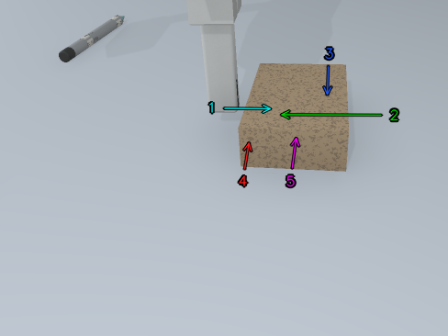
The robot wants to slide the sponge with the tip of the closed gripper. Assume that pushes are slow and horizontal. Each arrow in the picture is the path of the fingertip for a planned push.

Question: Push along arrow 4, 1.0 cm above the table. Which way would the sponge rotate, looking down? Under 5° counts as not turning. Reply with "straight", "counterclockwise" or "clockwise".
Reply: clockwise
